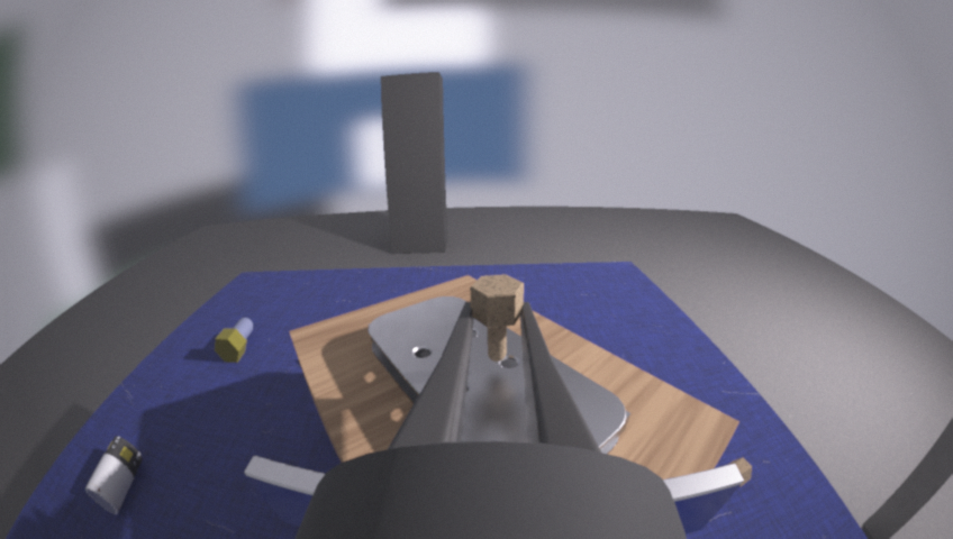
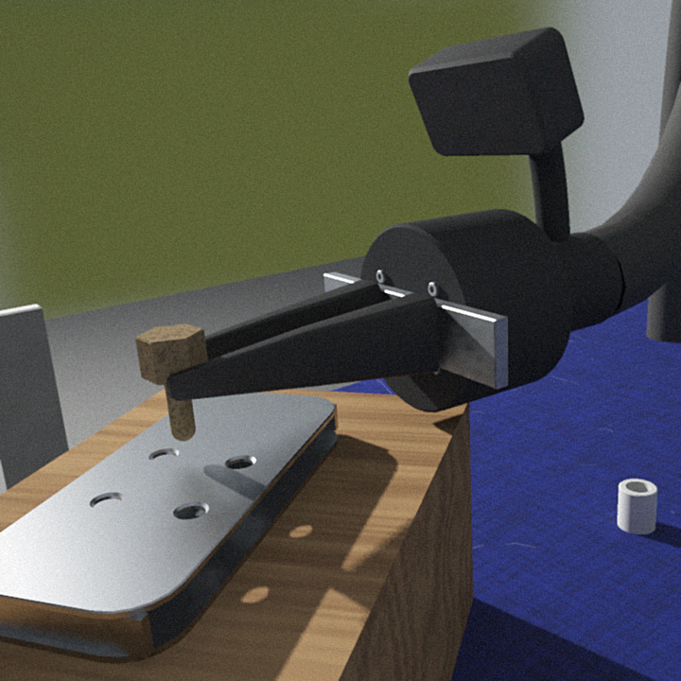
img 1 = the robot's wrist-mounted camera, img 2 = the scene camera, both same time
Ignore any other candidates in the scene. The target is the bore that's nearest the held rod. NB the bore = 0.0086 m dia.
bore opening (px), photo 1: (509, 361)
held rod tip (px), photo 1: (496, 359)
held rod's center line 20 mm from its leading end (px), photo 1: (497, 322)
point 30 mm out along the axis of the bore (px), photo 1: (511, 306)
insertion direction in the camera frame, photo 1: [0.01, 0.92, 0.40]
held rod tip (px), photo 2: (184, 440)
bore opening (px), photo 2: (163, 454)
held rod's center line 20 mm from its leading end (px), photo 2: (177, 384)
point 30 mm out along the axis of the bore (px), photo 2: (151, 372)
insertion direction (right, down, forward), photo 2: [0.07, 0.96, 0.28]
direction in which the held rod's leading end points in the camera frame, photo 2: [0.07, 0.95, 0.29]
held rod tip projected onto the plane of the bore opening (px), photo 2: (187, 455)
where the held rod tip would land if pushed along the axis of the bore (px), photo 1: (496, 369)
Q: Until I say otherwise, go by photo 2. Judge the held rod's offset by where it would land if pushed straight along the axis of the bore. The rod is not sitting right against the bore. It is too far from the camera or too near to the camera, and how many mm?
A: Too near to the camera, by 4.0 mm.
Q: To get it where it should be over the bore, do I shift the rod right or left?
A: left
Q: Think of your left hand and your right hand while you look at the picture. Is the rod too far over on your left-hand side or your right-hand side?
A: It's too far over on the right-hand side.
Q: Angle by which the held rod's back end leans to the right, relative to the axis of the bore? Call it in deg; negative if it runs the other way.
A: 0
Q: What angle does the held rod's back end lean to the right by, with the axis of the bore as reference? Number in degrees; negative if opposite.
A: 0
